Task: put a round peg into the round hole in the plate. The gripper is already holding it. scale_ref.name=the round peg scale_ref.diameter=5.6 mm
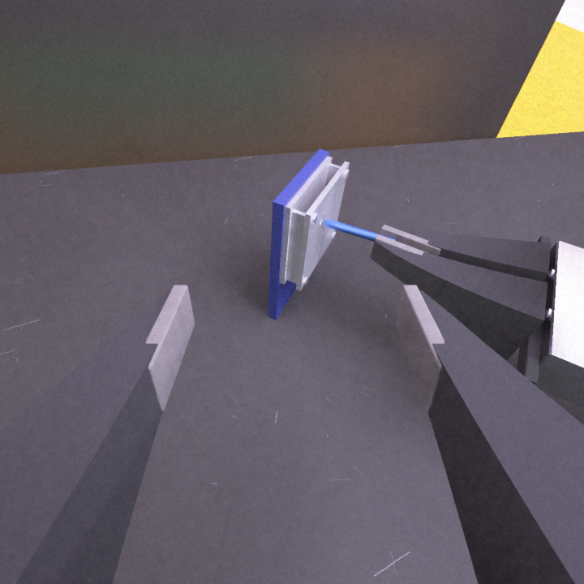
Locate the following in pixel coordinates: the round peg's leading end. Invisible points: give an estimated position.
[324, 222]
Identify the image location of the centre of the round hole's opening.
[321, 219]
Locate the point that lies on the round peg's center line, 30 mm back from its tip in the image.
[368, 235]
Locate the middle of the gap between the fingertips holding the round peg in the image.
[376, 241]
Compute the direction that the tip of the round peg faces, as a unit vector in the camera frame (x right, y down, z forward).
[-0.94, -0.31, 0.15]
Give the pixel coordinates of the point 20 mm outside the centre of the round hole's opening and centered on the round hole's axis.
[350, 230]
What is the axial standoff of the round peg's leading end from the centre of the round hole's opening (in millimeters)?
2.0 mm
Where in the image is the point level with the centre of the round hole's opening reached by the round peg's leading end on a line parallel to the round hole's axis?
[321, 221]
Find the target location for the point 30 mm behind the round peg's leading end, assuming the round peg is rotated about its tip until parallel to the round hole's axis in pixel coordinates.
[367, 237]
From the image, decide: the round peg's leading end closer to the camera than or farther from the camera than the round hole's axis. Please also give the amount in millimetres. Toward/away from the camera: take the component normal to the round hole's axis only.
Hard to tell from this view: probably between 7.0 mm closer and 6.0 mm farther. I'd look again from closer, or from another side.
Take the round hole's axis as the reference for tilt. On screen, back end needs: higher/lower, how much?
Lower, 3°
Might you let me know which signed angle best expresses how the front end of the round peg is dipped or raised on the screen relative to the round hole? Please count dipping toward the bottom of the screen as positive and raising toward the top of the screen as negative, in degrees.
+3°
